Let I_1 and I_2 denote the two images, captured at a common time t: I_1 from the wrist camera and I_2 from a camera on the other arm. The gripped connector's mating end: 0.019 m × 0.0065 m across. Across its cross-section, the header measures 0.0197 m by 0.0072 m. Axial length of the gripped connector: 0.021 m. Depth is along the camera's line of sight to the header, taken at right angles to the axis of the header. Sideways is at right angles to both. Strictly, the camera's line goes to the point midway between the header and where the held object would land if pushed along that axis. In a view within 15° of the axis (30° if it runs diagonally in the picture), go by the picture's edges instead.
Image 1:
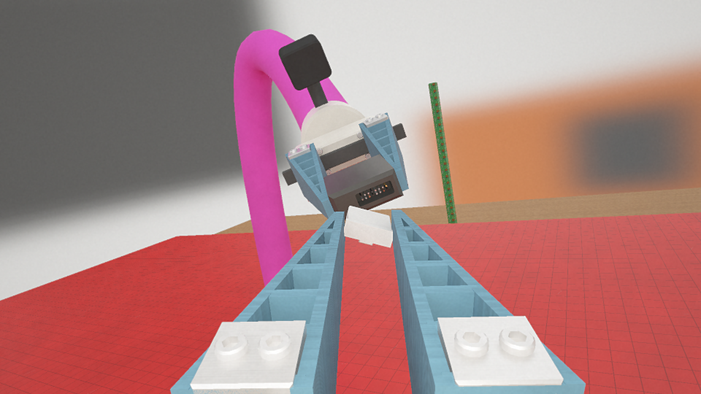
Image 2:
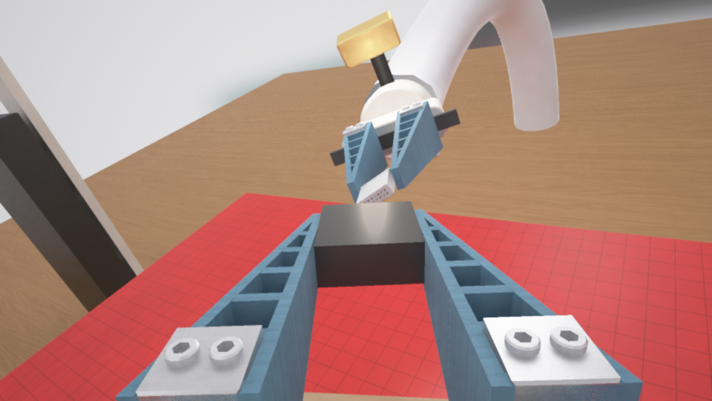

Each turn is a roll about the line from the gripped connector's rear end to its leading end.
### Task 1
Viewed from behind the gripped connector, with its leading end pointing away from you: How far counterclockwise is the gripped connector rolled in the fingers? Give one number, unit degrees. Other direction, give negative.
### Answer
-17

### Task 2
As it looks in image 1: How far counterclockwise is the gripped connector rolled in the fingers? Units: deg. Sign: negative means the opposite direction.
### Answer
-17

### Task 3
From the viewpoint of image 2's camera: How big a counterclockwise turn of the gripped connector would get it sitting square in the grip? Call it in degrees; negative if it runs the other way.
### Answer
-17
